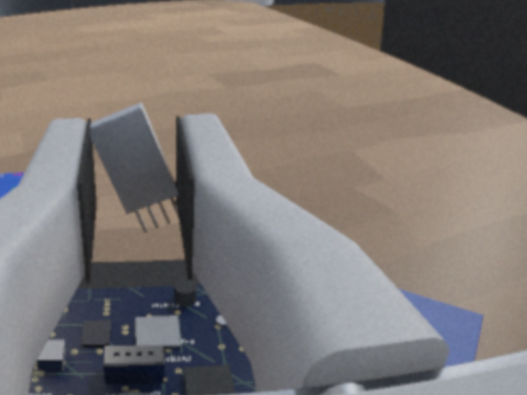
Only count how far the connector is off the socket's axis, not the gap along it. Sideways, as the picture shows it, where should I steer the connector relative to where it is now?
Further left
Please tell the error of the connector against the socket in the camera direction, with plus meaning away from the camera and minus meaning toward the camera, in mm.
+6.9 mm
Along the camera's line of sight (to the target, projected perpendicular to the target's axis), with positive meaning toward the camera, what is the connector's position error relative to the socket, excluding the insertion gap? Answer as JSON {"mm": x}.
{"mm": -6.9}
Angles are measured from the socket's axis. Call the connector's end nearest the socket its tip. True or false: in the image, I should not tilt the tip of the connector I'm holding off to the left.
False
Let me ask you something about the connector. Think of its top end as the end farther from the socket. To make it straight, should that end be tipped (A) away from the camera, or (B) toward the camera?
B
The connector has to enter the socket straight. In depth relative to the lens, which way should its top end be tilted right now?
Toward the lens
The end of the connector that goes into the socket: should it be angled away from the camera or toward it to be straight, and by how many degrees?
Away from the camera, 3°
